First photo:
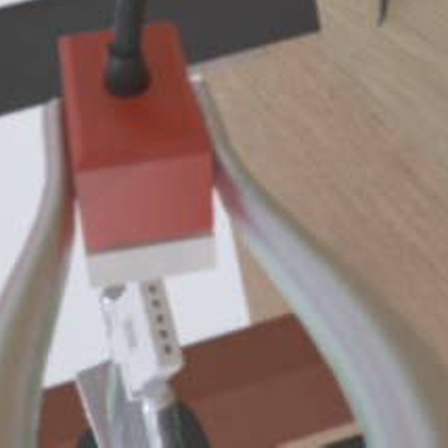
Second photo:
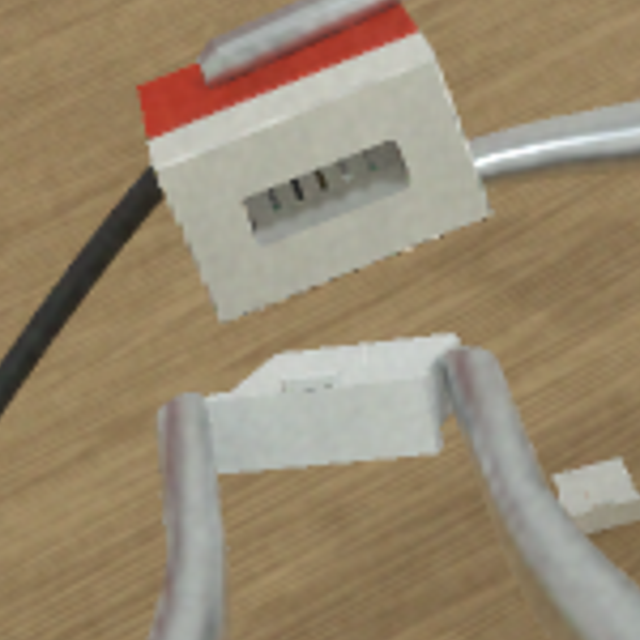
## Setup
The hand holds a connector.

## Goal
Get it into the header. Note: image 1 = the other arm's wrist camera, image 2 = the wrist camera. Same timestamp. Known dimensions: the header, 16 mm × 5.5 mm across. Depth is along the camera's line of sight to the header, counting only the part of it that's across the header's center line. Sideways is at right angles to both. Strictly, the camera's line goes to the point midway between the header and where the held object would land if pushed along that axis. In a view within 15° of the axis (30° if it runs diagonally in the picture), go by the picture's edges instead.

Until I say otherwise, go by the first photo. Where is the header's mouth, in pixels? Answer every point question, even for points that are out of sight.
(139, 203)
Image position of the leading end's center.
(160, 319)
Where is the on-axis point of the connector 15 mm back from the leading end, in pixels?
(131, 348)
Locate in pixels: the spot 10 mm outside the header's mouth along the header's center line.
(143, 249)
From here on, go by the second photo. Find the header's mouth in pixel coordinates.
(327, 193)
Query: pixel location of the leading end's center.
(369, 373)
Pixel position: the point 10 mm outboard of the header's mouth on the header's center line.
(345, 237)
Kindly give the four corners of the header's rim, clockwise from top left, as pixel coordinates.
(239, 200), (395, 137), (413, 186), (259, 248)
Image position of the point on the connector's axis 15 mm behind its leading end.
(317, 427)
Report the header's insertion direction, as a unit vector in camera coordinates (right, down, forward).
[-0.14, -0.29, 0.95]
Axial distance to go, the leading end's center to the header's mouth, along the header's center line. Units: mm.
30.4 mm
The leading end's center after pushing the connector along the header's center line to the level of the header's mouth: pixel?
(311, 217)
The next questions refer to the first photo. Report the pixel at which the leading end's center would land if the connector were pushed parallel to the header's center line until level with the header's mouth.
(148, 191)
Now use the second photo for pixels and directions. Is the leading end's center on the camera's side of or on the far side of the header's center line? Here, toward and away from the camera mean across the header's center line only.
far side
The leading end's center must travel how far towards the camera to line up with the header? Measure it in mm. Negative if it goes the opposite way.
1.8
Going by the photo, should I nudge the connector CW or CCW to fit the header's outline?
Nudge it 8° CCW.
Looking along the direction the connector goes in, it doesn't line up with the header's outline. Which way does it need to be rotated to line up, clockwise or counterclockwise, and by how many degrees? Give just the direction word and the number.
counterclockwise 8
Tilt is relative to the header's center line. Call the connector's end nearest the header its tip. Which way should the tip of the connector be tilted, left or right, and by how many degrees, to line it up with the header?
Left, 19 degrees
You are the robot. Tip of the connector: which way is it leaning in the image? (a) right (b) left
a
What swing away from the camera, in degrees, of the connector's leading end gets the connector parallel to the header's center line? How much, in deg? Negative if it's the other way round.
-22
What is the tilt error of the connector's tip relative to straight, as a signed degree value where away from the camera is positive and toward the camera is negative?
+22°
